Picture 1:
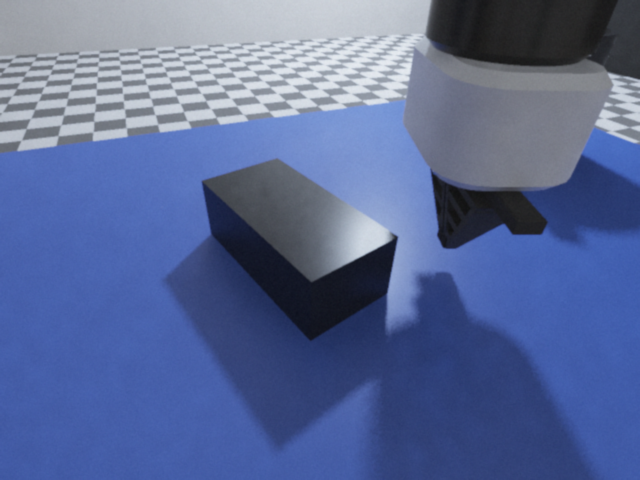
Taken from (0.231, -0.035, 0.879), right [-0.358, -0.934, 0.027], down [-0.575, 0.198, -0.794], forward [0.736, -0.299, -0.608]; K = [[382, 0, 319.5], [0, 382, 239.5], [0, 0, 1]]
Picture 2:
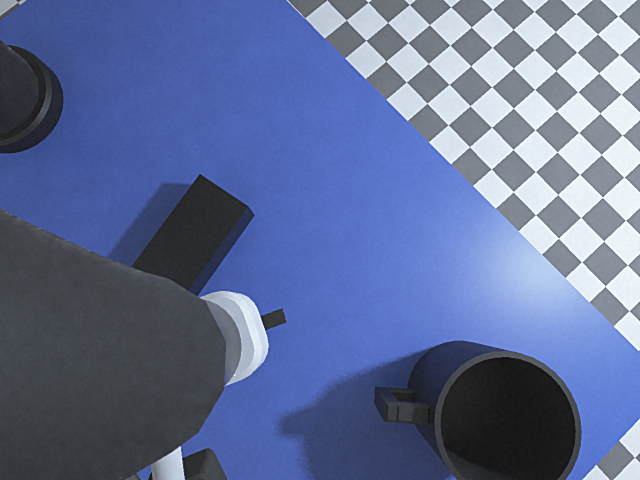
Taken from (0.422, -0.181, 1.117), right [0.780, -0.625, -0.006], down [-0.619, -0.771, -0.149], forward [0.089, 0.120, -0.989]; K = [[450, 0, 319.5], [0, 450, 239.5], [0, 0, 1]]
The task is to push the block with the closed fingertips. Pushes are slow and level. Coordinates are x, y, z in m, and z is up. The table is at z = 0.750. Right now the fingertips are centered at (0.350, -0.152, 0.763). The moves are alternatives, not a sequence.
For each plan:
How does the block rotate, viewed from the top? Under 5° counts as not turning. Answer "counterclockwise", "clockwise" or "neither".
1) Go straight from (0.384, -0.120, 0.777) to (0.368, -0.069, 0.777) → clockwise
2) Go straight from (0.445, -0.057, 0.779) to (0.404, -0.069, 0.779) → neither
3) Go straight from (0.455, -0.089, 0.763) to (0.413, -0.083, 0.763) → neither
